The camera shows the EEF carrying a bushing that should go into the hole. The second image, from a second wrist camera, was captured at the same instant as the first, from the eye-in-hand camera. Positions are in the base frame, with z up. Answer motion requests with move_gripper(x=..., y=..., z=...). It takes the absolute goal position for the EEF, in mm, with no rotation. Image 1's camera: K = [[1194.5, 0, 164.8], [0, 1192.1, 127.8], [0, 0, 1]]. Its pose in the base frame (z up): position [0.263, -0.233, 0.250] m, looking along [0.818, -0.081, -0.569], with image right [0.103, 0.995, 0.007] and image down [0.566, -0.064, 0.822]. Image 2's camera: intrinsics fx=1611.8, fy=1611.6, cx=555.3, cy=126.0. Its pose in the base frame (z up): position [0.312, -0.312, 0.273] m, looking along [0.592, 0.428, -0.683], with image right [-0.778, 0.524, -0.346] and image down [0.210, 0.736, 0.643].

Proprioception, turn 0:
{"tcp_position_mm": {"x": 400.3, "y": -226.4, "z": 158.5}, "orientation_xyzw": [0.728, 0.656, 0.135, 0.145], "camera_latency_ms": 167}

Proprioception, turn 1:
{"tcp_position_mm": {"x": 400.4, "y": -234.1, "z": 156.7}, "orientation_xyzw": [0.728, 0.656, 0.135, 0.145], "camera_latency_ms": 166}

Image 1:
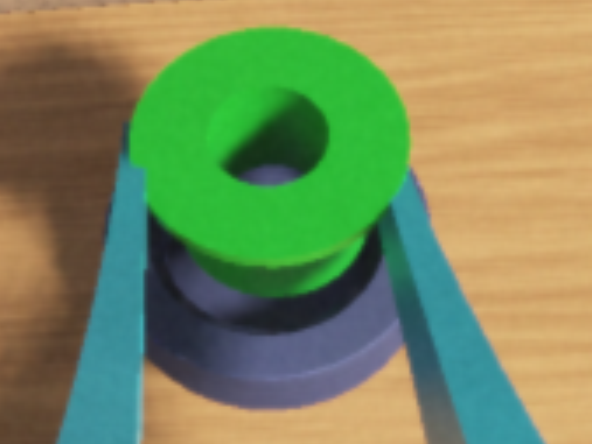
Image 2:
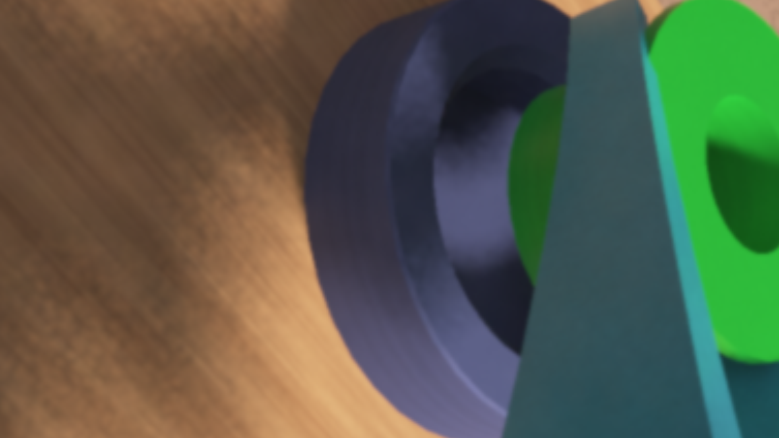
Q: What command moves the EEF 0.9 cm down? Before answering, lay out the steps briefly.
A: Now at {"x": 400.4, "y": -234.1, "z": 156.7}
Move by {"x": 0.0, "y": 0.0, "z": -9.0}
x: 400.4 + 0.0 = 400.4
y: -234.1 + 0.0 = -234.1
z: 156.7 - 9.0 = 147.7
Final answer: move_gripper(x=400.4, y=-234.1, z=147.7)
